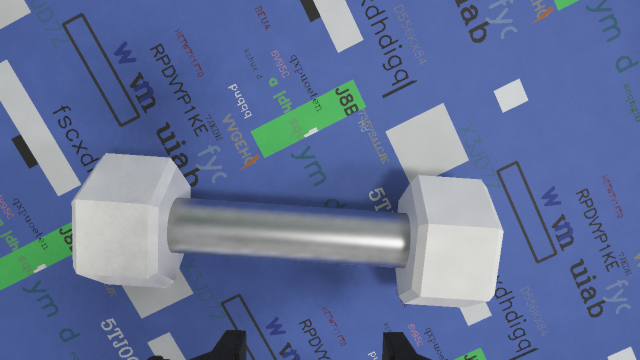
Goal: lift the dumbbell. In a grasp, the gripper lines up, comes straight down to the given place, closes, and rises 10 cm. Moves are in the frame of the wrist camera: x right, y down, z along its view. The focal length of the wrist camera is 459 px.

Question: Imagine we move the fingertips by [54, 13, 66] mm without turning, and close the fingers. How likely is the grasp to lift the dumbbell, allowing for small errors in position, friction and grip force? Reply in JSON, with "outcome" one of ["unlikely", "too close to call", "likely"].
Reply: {"outcome": "unlikely"}

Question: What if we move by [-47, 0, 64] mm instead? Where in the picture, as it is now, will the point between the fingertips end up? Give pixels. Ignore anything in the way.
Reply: [216, 303]
